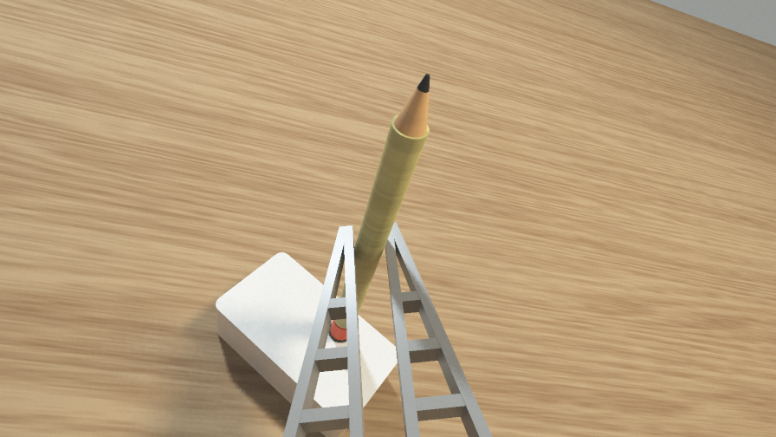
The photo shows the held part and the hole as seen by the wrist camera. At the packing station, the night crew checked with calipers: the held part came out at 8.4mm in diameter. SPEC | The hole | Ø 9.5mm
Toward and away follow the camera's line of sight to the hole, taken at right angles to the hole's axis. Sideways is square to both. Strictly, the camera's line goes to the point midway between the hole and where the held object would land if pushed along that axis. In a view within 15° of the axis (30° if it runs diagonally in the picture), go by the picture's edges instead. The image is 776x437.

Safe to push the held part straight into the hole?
No. Swing the held part's rear end 3° to the right, pivoting on its leading end. Then guide it straight in.
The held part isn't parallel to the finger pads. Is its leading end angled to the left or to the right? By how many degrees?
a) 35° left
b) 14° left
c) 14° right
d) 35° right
b
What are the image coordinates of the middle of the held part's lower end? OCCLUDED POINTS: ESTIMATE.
(340, 331)
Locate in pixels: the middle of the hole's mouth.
(340, 330)
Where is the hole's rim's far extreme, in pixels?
(344, 320)
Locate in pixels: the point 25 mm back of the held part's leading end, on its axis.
(350, 301)
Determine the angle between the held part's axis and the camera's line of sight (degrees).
25
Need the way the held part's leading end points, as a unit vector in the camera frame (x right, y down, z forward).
[-0.23, 0.62, 0.75]
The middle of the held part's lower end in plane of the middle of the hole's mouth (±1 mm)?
yes
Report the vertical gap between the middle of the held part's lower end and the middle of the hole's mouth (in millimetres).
0.6
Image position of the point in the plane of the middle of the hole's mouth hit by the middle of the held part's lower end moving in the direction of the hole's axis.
(340, 331)
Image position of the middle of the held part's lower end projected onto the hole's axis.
(340, 329)
